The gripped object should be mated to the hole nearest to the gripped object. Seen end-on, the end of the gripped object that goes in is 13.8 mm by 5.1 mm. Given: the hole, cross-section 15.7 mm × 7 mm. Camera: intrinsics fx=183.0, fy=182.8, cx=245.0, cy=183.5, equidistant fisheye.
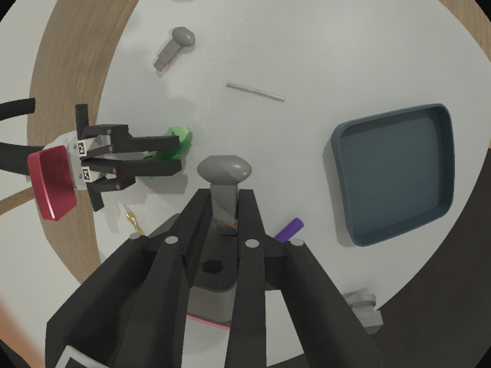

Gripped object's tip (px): (226, 232)
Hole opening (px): (231, 233)
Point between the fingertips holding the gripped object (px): (225, 201)
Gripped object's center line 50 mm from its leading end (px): (222, 156)
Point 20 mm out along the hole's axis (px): (230, 207)
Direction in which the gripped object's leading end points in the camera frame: [0.01, 0.97, 0.24]
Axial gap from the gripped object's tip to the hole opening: 2.0 mm
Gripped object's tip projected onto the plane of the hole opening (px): (226, 234)
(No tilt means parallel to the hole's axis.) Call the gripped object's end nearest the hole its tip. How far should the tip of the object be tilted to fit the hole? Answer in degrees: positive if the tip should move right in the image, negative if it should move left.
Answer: -2°
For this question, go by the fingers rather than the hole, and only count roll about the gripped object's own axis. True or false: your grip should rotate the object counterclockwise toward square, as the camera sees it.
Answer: True
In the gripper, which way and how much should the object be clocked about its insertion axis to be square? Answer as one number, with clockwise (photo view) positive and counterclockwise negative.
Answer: -13°
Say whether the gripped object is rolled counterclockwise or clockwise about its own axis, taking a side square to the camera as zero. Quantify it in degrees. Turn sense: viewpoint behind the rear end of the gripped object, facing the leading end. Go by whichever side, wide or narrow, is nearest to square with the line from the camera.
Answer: Clockwise, 19°
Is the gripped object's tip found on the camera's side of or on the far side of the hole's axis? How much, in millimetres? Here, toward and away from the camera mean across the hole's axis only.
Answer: Camera's side, 1.7 mm
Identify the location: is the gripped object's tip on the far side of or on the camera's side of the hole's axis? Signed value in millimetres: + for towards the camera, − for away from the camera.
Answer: 1.7
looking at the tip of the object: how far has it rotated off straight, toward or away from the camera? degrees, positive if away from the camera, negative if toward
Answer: -5°
